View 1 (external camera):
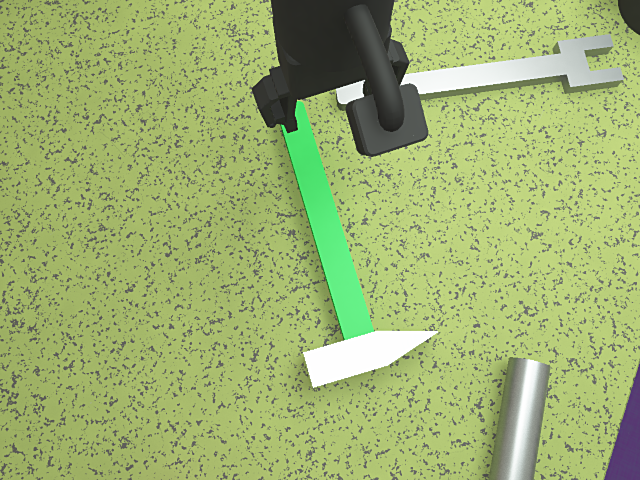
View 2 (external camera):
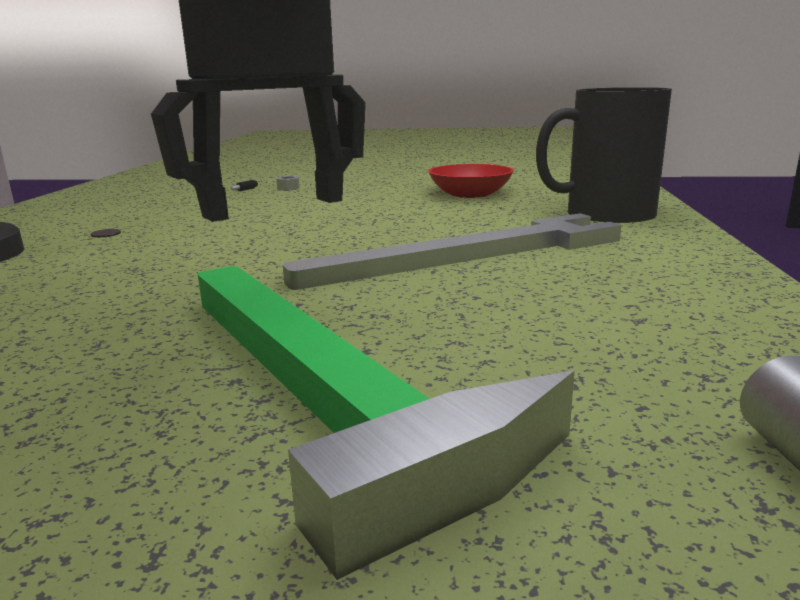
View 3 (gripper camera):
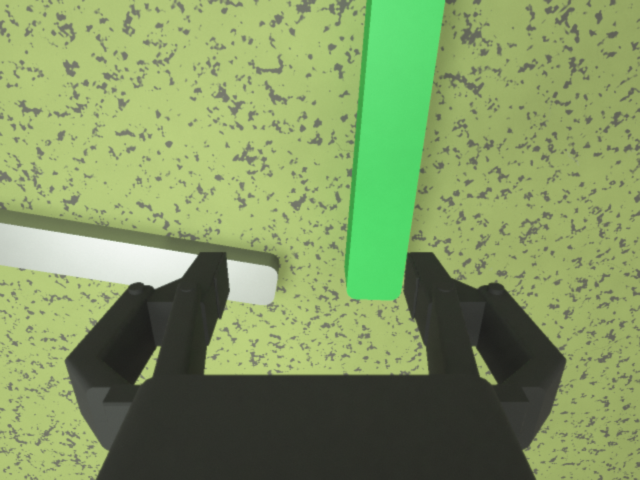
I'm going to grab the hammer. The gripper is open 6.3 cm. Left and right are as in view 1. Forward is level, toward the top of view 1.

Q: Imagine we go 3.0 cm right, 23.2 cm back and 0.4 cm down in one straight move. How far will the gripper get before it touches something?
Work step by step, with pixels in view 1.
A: Path of the gripper's tip: (330, 110) to (372, 394)
Height above the table: 6.2 cm to 5.9 cm
Nothing is in the way.
Answer: All the way
